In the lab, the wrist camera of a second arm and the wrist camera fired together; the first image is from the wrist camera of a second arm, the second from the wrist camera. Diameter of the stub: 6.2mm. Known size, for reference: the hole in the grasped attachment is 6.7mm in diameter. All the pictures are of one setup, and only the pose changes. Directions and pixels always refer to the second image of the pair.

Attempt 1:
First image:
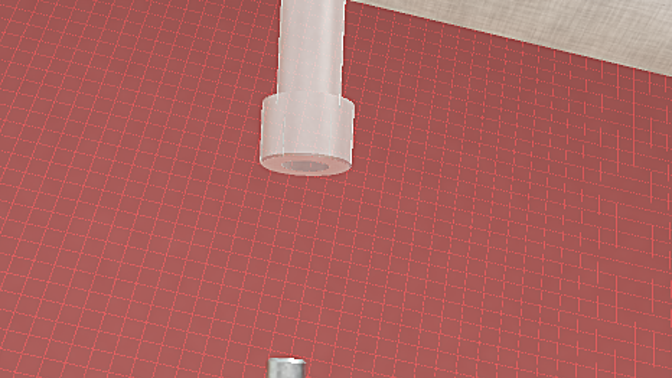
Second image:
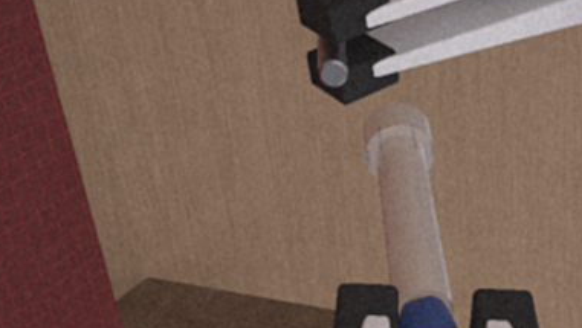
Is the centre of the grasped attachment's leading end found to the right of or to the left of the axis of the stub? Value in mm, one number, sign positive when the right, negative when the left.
11.3
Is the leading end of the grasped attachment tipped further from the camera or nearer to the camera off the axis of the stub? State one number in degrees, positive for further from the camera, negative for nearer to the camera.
0
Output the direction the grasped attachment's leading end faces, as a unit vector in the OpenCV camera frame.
[-0.12, -0.63, 0.77]
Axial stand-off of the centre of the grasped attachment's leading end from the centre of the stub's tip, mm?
27.0 mm

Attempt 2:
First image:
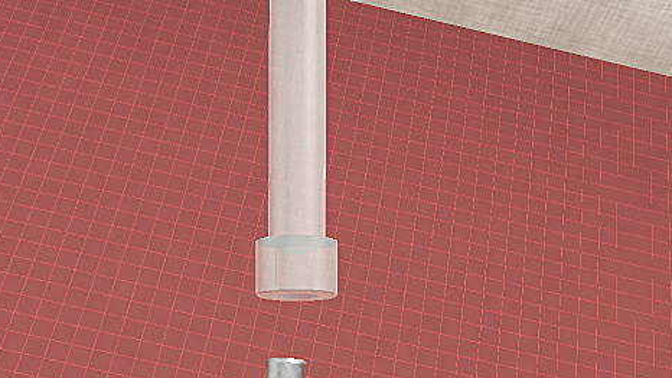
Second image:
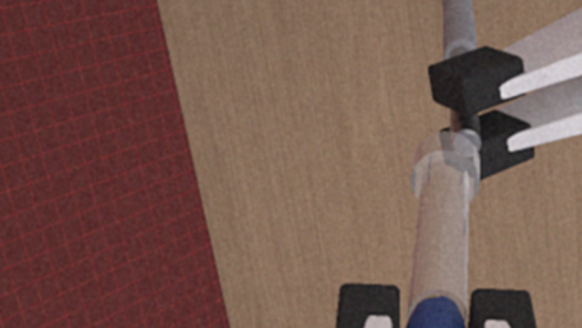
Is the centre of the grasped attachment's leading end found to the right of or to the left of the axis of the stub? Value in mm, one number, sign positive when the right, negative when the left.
-4.0
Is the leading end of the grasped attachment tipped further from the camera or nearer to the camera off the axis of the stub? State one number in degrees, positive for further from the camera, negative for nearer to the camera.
-3
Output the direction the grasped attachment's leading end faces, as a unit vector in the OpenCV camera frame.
[0.03, -0.54, 0.84]
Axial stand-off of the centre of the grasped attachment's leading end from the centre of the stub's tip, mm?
9.9 mm
